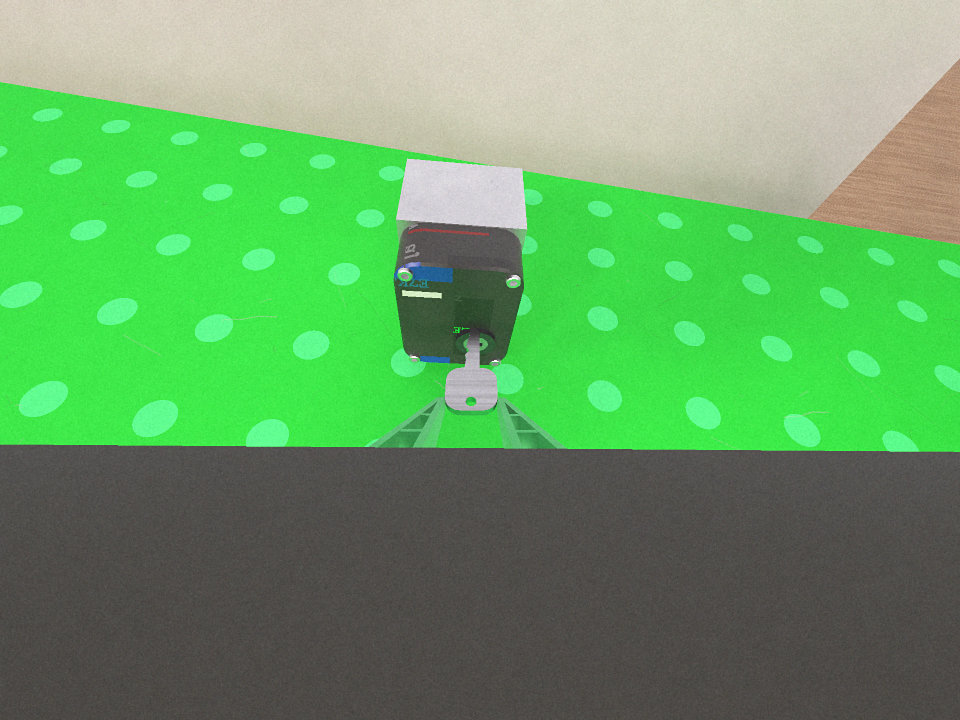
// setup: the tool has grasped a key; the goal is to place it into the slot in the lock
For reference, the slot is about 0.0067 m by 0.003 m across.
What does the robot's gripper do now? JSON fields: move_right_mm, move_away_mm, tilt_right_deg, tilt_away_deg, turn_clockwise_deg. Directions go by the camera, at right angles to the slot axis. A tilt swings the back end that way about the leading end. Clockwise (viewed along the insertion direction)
{"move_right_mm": 1.5, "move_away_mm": 25.4, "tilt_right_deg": 0, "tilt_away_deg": 7, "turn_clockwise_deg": 4}

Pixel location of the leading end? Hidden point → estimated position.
(472,329)

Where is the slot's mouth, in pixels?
(475,344)

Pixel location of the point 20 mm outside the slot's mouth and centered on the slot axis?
(474,379)

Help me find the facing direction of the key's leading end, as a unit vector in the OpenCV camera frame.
[0.00, -0.78, 0.63]

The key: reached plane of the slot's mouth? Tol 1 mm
no

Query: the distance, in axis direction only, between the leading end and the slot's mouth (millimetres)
9.6

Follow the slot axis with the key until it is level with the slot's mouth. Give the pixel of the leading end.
(472,311)
